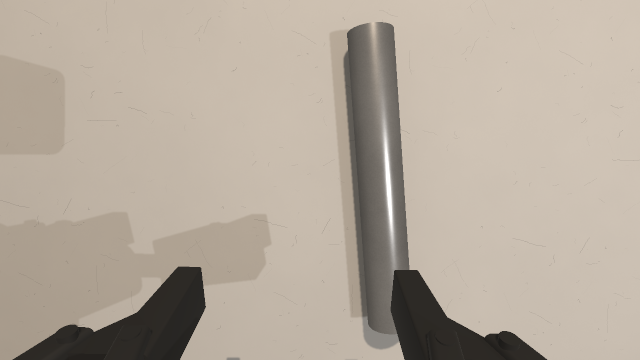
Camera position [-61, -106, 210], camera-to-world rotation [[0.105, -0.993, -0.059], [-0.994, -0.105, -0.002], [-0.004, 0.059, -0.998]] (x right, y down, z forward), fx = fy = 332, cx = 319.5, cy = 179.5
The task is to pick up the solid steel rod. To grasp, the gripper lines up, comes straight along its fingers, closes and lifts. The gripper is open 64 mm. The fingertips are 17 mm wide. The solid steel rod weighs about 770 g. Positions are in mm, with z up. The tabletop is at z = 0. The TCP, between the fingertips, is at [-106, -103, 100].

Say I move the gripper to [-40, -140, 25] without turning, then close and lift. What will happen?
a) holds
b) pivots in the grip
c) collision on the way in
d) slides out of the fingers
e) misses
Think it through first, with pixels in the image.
Open fingertips: [328, 127] and [443, 128]
Their height above the table: 25 mm
Way in: clear.
The fingers overlap it by 4 mm from their tips.
They meet a corner or a slope.
That's too steep for friction to hold.
Answer: d

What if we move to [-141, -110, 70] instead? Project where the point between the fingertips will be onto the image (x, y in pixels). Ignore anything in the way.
[310, 342]

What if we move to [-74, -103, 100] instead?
[307, 198]

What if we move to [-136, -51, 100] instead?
[138, 359]

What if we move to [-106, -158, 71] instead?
[432, 276]

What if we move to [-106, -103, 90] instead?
[299, 278]

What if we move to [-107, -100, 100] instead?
[288, 293]

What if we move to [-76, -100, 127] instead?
[291, 215]

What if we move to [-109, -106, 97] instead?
[307, 297]
